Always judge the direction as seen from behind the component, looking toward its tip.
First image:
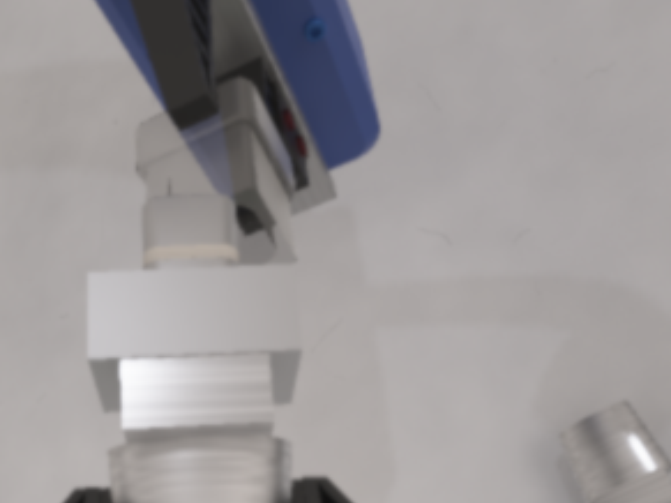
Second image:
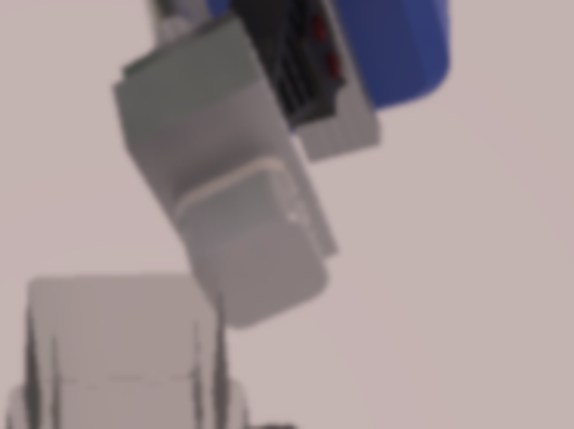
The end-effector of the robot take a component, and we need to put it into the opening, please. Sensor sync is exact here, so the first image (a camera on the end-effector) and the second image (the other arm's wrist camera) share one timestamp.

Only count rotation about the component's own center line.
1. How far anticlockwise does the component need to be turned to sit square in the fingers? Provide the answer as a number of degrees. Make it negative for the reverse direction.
0

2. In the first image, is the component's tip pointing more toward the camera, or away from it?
away
